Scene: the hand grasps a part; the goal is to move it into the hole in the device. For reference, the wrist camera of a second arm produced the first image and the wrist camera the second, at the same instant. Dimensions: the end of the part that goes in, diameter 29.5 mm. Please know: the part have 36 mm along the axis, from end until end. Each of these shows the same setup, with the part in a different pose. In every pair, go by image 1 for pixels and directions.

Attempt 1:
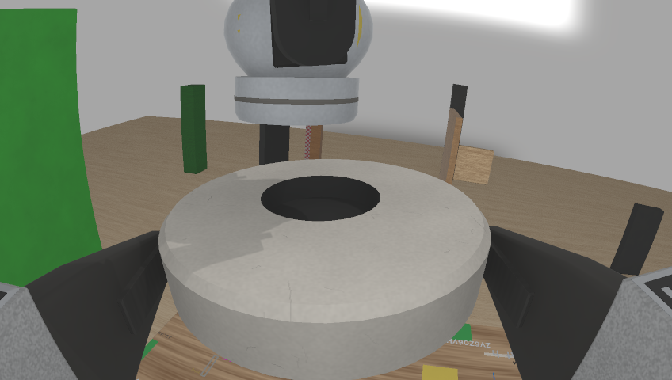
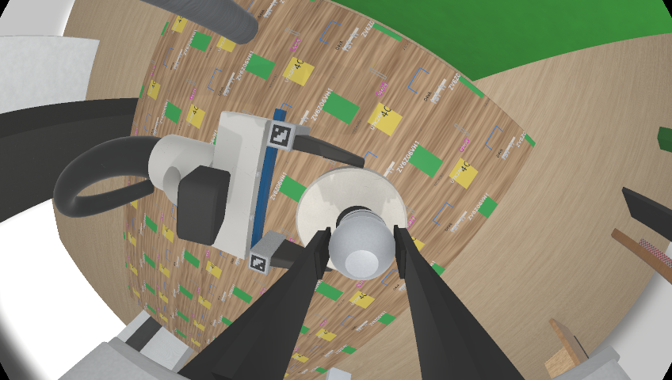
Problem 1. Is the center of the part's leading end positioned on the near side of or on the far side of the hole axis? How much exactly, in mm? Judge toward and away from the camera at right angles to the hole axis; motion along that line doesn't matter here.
Far side, 2.2 mm
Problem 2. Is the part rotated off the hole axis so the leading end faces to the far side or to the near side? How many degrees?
Near side, 1°
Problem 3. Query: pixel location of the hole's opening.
[320, 194]

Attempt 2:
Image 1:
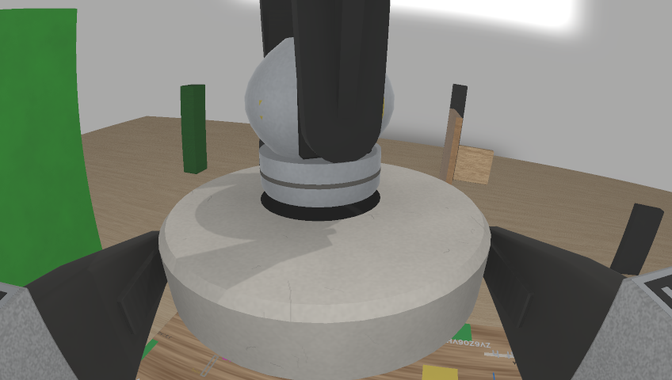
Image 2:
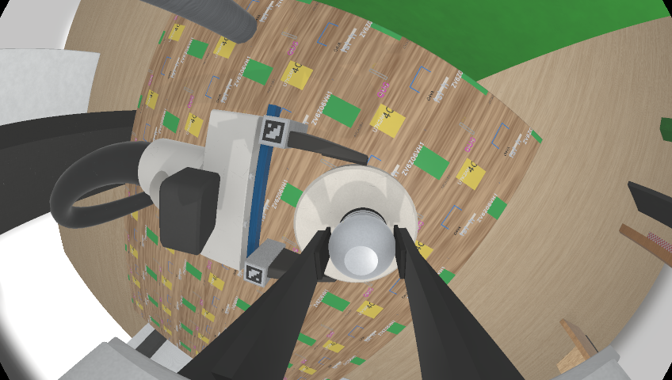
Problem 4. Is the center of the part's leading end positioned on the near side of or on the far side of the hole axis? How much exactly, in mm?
Far side, 0.3 mm
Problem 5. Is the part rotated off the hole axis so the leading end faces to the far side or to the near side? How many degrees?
0°
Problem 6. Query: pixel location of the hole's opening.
[320, 194]

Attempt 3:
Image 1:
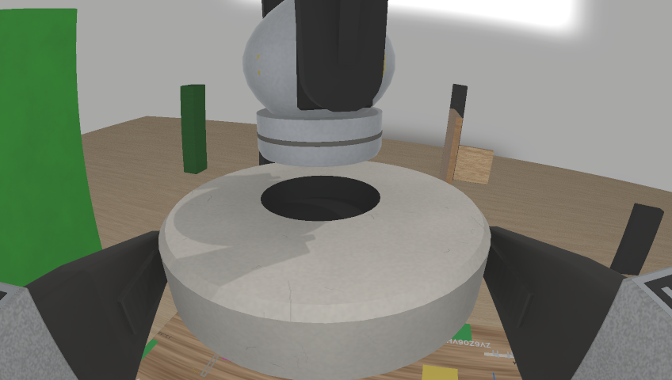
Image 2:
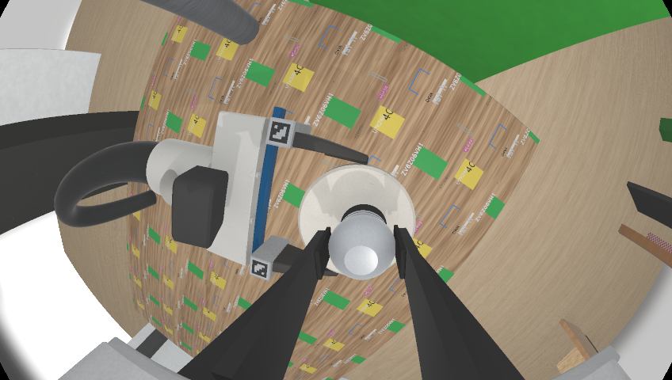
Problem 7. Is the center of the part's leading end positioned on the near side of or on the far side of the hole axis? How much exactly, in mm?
0.0 mm
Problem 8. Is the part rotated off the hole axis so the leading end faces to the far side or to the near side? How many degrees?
0°
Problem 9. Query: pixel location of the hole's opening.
[320, 194]

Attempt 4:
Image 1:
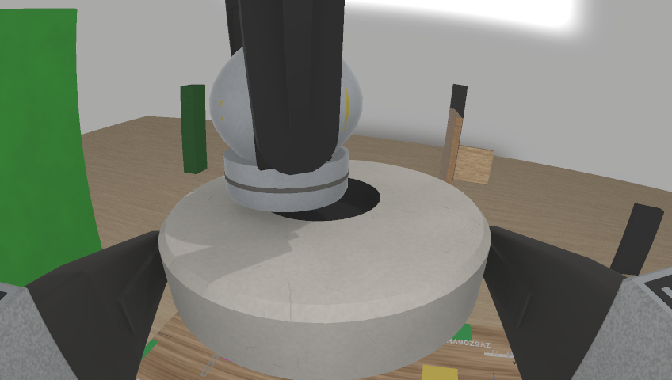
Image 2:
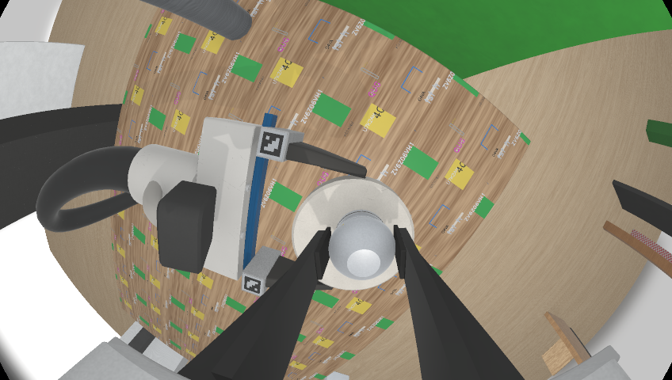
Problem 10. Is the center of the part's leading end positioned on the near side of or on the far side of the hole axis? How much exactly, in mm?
Near side, 2.1 mm
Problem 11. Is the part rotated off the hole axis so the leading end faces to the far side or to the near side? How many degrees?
Near side, 1°
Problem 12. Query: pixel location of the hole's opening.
[320, 194]

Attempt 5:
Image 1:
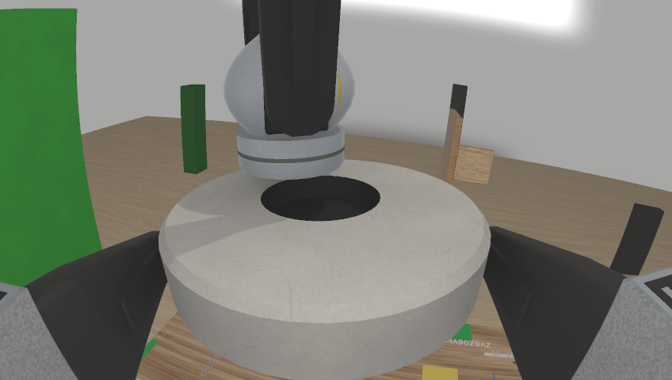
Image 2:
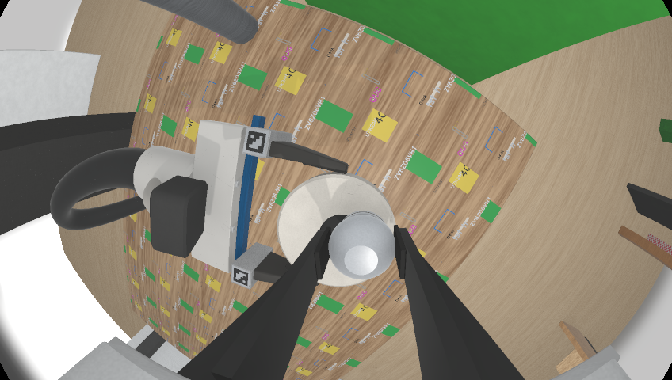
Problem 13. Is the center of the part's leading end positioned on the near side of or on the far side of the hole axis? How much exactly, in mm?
Far side, 12.1 mm
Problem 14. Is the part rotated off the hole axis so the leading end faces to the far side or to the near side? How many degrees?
0°
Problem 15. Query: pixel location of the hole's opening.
[320, 194]
